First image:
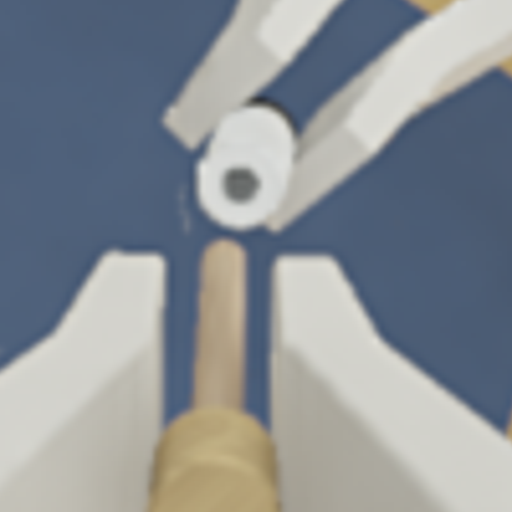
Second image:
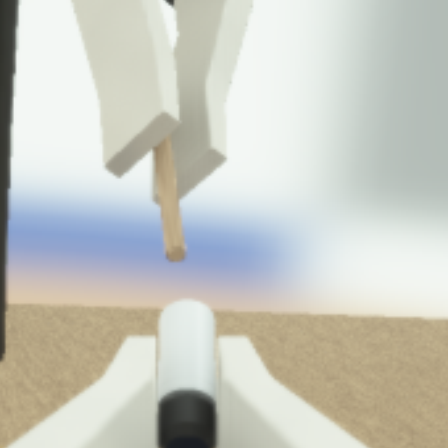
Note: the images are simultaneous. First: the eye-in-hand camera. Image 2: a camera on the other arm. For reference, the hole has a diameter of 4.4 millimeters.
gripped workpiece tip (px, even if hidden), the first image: (223, 259)
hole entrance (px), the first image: (240, 185)
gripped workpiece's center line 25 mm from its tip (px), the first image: (220, 346)
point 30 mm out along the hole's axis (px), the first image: (216, 252)
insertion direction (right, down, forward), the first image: [0.07, -0.25, 0.97]
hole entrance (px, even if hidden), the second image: (187, 318)
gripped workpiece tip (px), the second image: (176, 256)
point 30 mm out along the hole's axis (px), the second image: (187, 217)
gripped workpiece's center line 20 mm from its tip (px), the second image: (168, 195)
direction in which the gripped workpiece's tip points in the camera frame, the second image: [0.09, 0.70, -0.71]
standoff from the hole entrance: 20.5 mm
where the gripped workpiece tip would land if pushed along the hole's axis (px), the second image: (175, 327)
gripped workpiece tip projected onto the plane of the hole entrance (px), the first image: (239, 212)
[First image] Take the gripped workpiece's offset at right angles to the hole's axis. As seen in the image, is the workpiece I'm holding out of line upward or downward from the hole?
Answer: downward
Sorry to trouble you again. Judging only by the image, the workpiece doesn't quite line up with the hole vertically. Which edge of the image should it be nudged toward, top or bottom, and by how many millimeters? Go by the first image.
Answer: Top, 3.1 mm
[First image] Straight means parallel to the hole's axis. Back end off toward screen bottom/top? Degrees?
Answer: Toward screen bottom, 3°
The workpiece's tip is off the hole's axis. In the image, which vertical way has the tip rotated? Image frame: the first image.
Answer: Up
